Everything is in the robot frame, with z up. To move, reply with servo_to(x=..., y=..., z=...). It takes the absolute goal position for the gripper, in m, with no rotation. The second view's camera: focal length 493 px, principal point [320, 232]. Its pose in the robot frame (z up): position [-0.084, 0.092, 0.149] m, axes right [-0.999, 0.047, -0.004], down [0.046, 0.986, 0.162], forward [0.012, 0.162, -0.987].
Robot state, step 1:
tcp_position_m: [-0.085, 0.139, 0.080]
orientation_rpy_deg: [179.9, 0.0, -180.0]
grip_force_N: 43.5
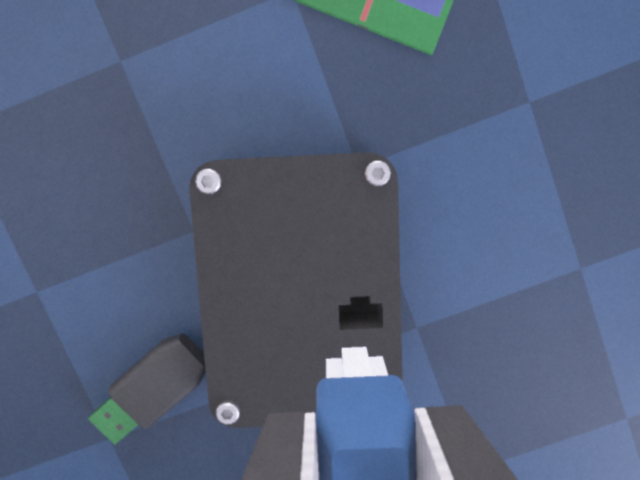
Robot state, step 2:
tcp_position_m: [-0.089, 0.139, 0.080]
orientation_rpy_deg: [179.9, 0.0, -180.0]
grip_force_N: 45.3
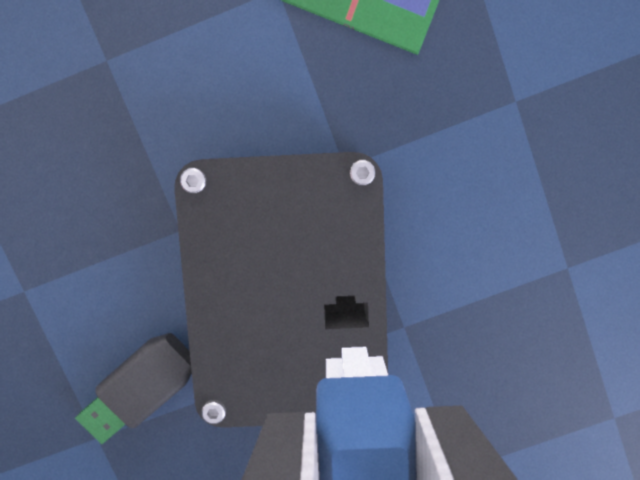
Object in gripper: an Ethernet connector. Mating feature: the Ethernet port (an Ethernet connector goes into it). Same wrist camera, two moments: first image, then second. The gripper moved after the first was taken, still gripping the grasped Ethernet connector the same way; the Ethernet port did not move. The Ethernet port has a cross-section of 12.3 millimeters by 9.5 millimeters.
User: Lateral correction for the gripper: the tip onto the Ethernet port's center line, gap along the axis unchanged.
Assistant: servo_to(x=-0.089, y=0.139, z=0.080)
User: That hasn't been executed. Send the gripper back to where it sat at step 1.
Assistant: servo_to(x=-0.085, y=0.139, z=0.080)
